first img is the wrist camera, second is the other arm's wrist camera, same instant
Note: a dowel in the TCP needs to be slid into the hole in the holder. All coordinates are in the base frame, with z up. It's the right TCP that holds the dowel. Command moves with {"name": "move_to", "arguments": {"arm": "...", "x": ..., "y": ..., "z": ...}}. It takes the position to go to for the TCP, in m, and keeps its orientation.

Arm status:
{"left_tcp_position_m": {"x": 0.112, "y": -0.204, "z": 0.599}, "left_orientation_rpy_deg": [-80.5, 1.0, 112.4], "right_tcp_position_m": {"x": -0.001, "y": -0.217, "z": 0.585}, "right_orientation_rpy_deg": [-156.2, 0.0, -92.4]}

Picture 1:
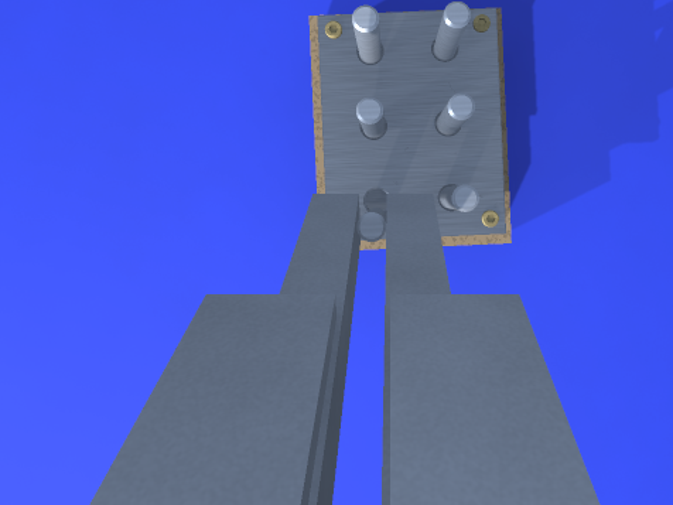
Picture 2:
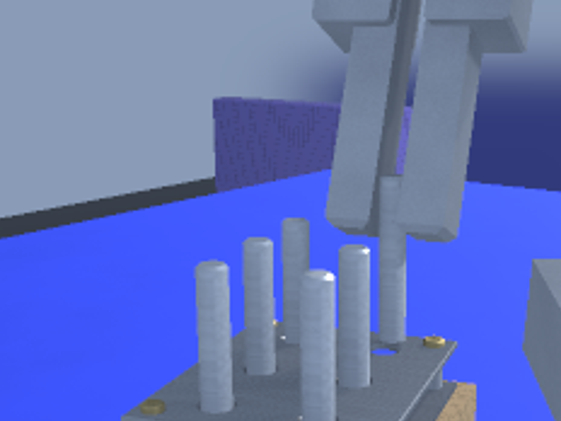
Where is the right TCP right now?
{"x": -0.001, "y": -0.217, "z": 0.585}

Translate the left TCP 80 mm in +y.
{"name": "move_to", "arguments": {"arm": "left", "x": 0.112, "y": -0.124, "z": 0.599}}

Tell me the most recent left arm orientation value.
[-80.5, 1.0, 112.4]
